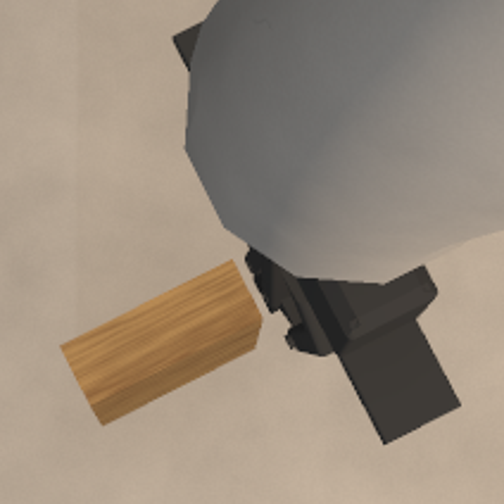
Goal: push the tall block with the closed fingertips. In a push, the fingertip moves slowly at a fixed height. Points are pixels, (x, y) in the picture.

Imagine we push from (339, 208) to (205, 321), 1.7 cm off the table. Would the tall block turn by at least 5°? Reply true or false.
false
